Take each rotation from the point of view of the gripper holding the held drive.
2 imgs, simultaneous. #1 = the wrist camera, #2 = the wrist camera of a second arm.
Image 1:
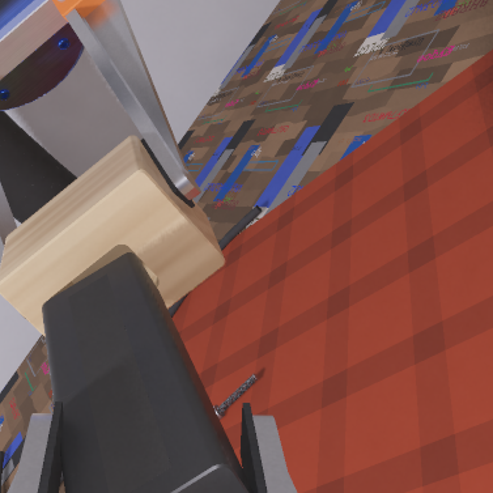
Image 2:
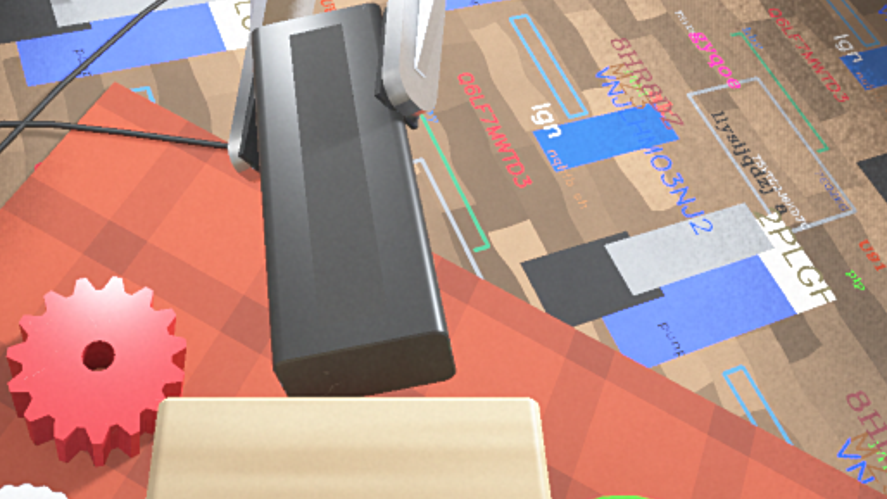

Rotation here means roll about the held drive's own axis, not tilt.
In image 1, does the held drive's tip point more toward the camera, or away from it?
away
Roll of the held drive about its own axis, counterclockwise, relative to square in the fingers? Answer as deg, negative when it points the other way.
29
